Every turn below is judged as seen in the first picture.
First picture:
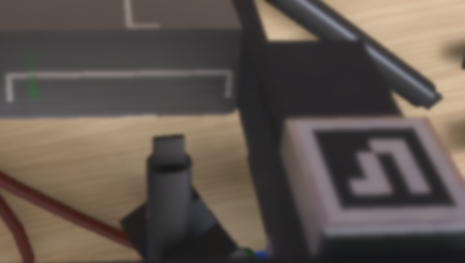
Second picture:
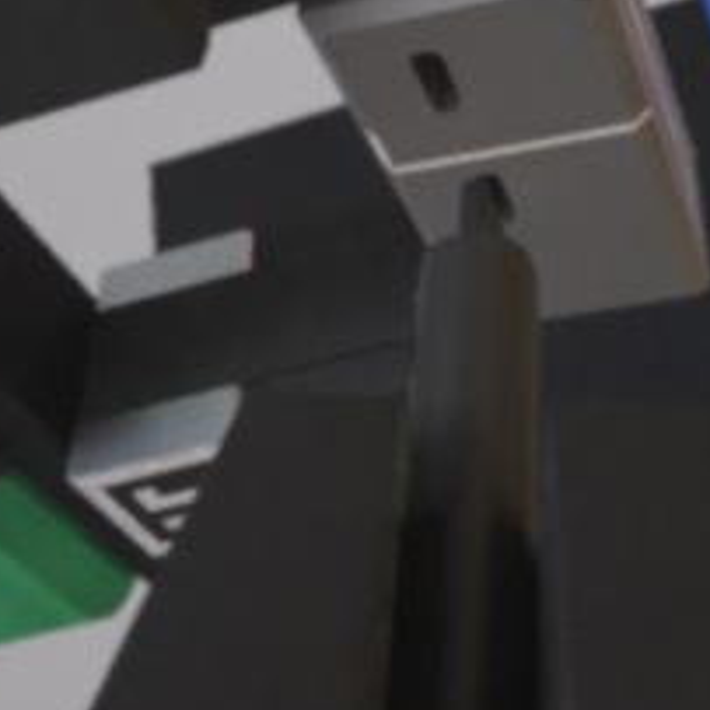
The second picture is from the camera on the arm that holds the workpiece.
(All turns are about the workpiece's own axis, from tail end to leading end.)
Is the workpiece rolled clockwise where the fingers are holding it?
Yes
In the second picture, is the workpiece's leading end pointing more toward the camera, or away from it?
Away
